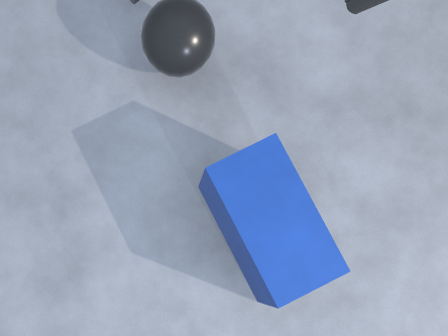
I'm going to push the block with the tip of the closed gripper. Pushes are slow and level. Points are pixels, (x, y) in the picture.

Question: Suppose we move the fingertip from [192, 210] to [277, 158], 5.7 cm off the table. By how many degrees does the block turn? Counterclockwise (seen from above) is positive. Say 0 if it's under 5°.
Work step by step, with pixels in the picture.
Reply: In the picture, it goes mostly right.
The center of mass is at [265, 224]. Projected to the push's height, it's at [274, 220].
The push's line passes above the center of mass.
Pushing right, above the center of mass, turns it clockwise.
Answer: -49
